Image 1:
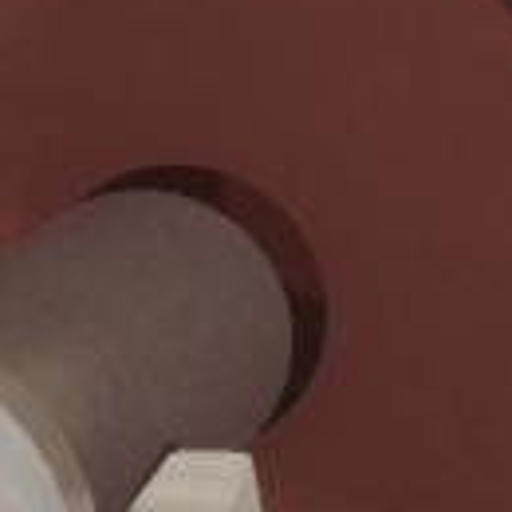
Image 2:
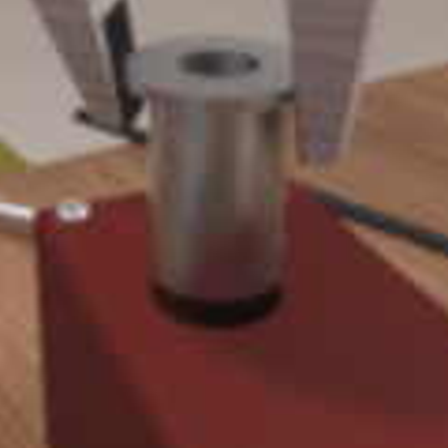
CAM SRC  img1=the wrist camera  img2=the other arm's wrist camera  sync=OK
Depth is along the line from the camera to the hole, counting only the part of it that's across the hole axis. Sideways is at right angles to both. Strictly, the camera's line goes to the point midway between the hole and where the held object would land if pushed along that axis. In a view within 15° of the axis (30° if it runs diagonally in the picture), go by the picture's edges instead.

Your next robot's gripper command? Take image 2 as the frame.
It's lined up and straight, so push it straight in.
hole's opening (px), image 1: (180,309)
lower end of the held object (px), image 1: (145,335)
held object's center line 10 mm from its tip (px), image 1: (54,405)
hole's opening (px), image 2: (215,290)
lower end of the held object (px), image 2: (216,264)
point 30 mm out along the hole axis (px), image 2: (218,90)
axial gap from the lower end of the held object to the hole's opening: 4 mm
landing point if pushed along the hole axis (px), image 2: (215,290)
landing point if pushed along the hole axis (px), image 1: (180,309)
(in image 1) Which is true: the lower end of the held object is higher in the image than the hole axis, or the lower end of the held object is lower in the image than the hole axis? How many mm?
0 mm
